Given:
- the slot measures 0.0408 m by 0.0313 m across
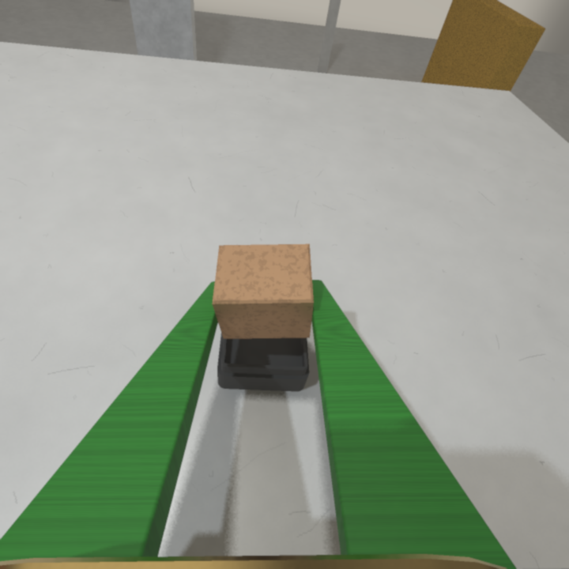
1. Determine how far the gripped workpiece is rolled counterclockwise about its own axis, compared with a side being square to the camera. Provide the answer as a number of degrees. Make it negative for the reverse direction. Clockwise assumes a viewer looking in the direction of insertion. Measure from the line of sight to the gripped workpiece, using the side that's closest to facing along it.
-5
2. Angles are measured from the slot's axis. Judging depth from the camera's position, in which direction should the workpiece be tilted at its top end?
Away from the camera's position
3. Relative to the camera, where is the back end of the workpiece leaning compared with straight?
Toward the camera
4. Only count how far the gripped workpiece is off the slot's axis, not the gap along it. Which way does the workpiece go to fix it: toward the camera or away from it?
Toward the camera, 1.8 mm.
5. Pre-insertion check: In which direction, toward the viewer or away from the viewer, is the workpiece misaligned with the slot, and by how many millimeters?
Away from the viewer, 1.8 mm
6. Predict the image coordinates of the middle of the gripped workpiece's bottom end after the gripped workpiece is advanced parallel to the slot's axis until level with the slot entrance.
(263, 335)
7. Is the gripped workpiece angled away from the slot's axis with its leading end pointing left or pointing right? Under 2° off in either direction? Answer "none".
right
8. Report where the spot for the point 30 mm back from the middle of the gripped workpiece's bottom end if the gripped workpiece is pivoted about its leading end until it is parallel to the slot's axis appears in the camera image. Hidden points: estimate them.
(273, 269)
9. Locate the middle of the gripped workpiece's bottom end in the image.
(267, 310)
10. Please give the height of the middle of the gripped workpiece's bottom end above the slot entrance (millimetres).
22.2 mm
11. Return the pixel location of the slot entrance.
(265, 338)
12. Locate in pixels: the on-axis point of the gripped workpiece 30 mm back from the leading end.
(263, 274)
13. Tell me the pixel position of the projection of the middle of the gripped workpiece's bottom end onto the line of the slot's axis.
(269, 314)
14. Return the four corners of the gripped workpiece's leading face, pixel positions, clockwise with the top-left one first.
(230, 287), (304, 286), (307, 336), (226, 337)
